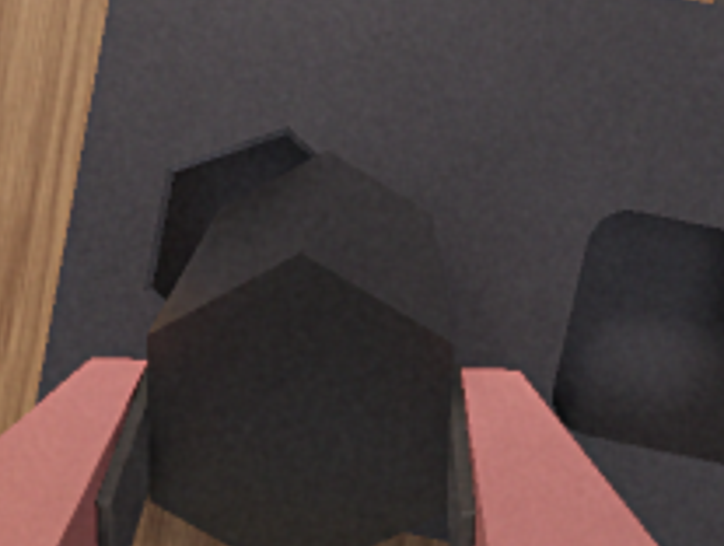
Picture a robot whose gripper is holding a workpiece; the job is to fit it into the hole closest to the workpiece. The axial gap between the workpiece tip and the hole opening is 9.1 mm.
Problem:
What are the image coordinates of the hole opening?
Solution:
[262, 252]
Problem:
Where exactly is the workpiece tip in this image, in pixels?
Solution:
[324, 272]
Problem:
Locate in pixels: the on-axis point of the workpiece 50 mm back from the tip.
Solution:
[307, 370]
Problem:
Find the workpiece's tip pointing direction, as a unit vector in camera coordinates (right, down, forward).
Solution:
[0.05, -0.27, 0.96]
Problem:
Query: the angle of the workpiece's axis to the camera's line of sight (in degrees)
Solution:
13 degrees
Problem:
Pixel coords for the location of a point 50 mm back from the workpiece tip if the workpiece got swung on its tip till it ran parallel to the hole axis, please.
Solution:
[313, 312]
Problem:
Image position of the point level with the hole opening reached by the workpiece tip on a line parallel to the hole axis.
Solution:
[326, 266]
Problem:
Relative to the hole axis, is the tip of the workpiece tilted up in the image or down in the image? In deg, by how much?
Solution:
up, 7 degrees
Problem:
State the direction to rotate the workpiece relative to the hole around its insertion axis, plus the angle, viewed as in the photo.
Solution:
clockwise, 10°
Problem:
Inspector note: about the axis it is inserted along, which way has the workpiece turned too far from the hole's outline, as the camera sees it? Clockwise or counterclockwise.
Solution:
counterclockwise
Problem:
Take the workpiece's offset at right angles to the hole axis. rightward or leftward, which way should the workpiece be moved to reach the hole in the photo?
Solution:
leftward
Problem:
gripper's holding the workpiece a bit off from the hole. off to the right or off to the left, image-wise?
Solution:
to the right
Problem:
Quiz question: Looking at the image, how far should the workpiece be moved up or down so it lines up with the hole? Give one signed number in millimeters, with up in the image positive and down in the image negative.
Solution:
+2 mm
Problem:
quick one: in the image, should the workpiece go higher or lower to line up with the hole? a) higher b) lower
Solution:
a
